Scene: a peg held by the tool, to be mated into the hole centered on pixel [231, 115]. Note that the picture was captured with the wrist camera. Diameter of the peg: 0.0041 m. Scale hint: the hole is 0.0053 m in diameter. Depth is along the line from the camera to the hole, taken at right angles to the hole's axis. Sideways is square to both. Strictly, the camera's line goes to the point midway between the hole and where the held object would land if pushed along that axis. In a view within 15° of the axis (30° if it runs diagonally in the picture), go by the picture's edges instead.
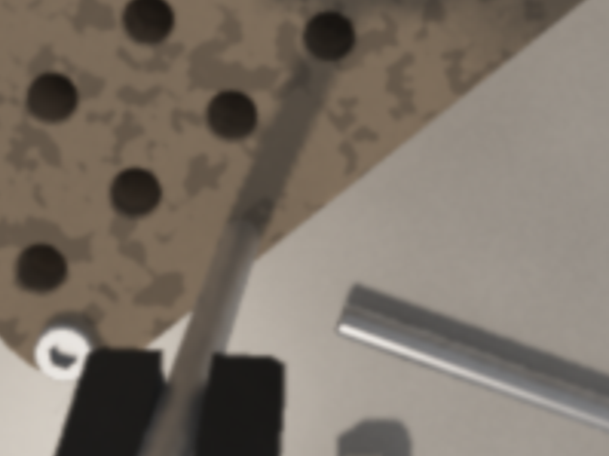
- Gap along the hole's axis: 0.3 mm
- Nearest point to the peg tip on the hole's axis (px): x=231, y=116
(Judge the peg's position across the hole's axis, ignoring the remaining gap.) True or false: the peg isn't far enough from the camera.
False
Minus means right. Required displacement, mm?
5.4 mm
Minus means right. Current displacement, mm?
-5.4 mm
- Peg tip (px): x=240, y=237
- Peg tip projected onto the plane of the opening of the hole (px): x=241, y=236
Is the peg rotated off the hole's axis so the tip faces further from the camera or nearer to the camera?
Further
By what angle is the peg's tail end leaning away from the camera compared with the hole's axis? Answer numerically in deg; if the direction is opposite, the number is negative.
-3
